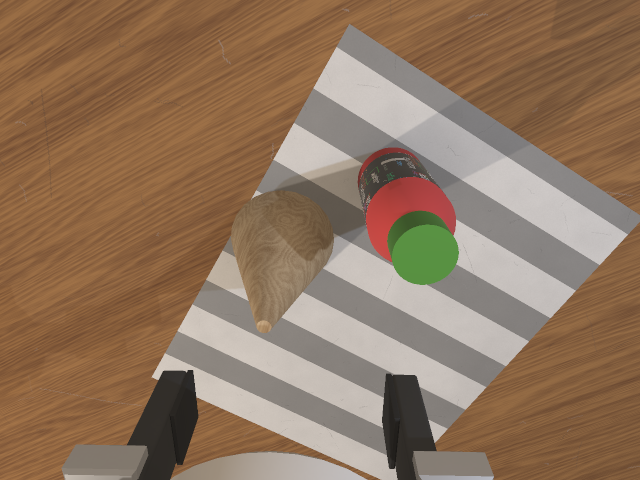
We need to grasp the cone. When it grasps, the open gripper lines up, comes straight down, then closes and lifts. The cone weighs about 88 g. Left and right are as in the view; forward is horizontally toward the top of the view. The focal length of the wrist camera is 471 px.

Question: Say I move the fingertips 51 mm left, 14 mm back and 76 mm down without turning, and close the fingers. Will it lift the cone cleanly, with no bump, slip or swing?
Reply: No

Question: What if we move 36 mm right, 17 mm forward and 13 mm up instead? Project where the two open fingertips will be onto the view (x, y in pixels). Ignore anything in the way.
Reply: (302, 380) and (516, 384)

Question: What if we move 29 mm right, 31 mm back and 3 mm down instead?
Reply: (285, 454) and (457, 457)
